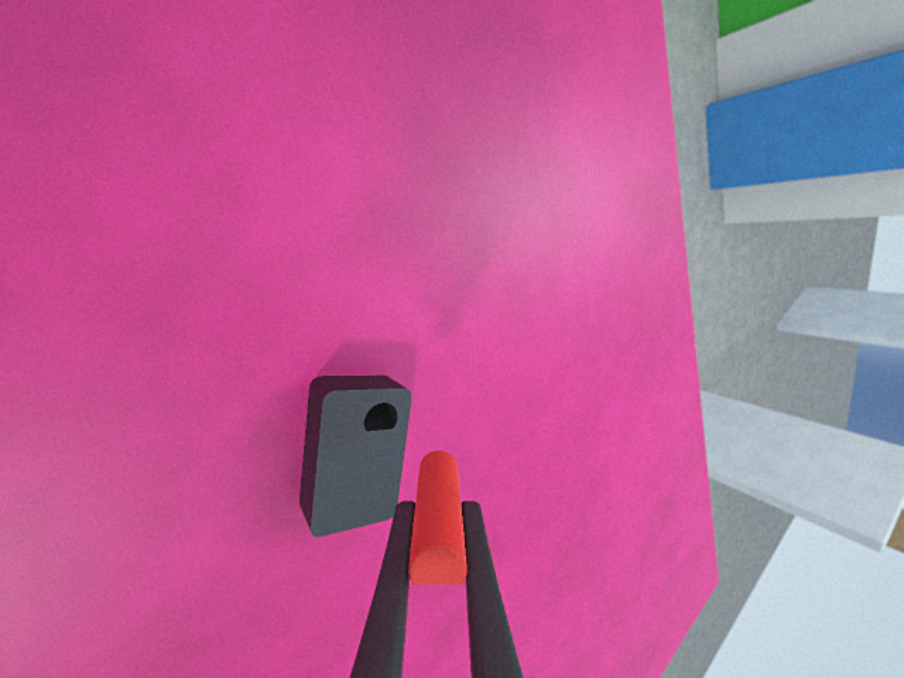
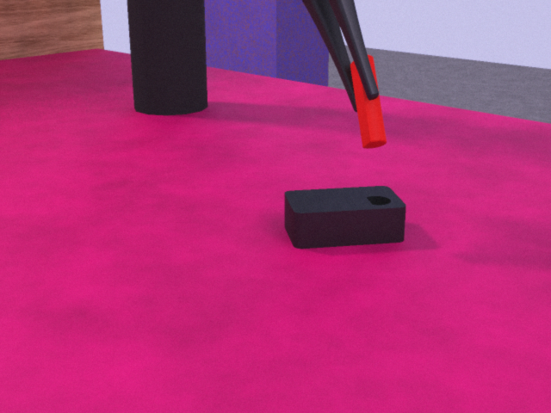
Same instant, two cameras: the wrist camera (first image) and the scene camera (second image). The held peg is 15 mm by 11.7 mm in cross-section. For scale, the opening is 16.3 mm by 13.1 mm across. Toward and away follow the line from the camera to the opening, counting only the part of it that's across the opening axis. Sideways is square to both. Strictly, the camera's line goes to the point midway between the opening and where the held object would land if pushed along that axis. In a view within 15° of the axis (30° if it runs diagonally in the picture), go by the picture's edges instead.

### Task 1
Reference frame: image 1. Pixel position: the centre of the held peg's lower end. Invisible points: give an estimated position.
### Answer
[438, 467]
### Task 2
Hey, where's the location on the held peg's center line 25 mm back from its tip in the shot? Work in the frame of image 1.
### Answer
[438, 507]
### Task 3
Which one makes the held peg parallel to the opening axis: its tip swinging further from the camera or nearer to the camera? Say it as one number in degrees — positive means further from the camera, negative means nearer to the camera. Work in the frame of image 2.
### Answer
30
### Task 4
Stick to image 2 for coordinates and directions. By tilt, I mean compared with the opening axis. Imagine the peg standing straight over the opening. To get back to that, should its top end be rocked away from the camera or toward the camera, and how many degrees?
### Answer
Toward the camera, 30 degrees.
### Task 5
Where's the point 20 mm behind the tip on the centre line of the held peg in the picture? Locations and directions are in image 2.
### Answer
[368, 111]
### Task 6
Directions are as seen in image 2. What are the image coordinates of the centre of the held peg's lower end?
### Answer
[373, 145]
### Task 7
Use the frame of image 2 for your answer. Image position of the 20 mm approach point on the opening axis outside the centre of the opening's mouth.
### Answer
[378, 168]
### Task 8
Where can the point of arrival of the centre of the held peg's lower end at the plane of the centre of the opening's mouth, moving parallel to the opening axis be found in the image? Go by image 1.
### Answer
[397, 430]
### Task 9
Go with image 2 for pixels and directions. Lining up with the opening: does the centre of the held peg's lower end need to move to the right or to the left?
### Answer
right
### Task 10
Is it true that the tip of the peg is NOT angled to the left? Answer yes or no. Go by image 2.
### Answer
yes
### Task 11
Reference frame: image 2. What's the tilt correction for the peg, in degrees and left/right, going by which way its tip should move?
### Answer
11° left
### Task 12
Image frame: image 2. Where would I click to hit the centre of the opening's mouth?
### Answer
[377, 200]
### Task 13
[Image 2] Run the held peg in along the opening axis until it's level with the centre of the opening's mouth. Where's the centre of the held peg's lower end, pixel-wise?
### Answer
[371, 206]
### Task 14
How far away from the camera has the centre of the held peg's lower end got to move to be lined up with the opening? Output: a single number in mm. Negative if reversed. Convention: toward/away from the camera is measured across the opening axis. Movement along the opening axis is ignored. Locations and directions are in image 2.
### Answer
10.3
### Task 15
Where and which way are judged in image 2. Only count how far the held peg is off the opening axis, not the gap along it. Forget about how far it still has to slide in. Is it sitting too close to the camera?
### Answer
Yes
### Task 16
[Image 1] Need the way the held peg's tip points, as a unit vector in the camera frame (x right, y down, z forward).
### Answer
[-0.03, -0.20, 0.98]
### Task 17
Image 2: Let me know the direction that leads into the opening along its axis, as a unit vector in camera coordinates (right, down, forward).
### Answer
[0.00, 0.94, 0.34]
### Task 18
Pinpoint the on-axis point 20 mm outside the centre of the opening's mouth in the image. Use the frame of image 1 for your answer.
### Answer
[400, 437]
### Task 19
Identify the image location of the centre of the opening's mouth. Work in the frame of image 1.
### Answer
[381, 419]
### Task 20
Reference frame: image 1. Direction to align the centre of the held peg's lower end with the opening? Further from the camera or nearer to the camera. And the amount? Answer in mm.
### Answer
nearer, 10.8 mm
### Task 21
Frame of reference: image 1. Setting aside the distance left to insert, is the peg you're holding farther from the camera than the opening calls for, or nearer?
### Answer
Farther
